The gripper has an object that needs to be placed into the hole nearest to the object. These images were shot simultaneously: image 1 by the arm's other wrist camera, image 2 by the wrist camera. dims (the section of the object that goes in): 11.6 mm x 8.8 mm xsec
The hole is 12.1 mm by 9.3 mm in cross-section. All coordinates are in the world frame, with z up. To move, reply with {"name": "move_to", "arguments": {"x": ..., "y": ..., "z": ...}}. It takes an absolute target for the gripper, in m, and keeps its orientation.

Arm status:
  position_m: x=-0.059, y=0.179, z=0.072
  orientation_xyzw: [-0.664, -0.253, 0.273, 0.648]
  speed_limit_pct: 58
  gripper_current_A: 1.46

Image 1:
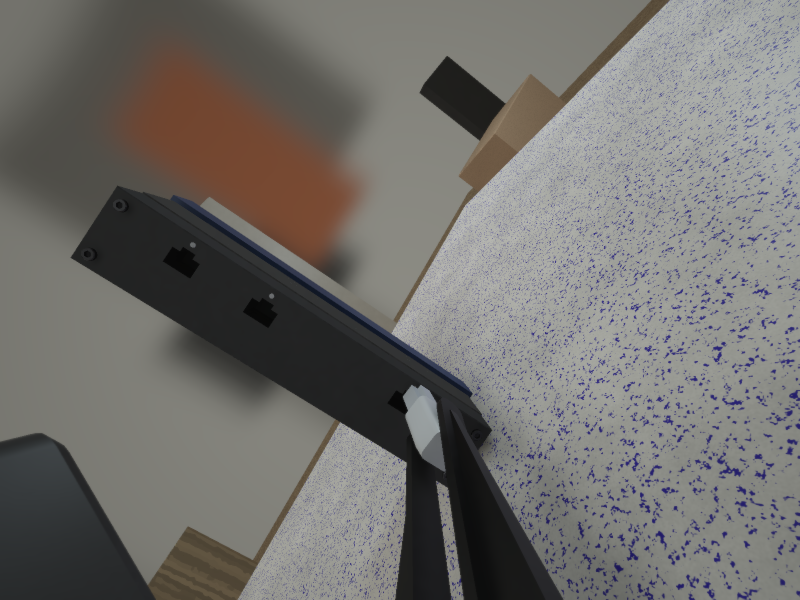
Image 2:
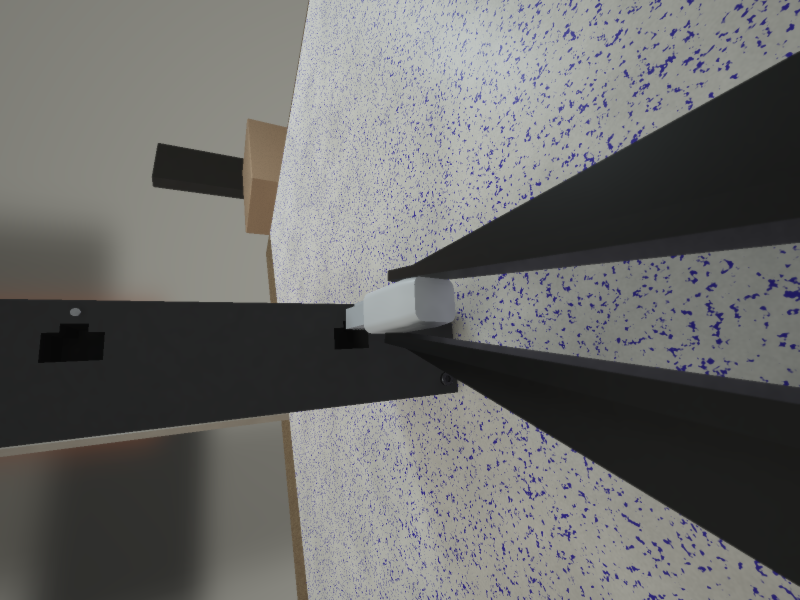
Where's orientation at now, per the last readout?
[-0.664, -0.253, 0.273, 0.648]

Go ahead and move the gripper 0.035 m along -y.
{"name": "move_to", "arguments": {"x": -0.059, "y": 0.144, "z": 0.072}}
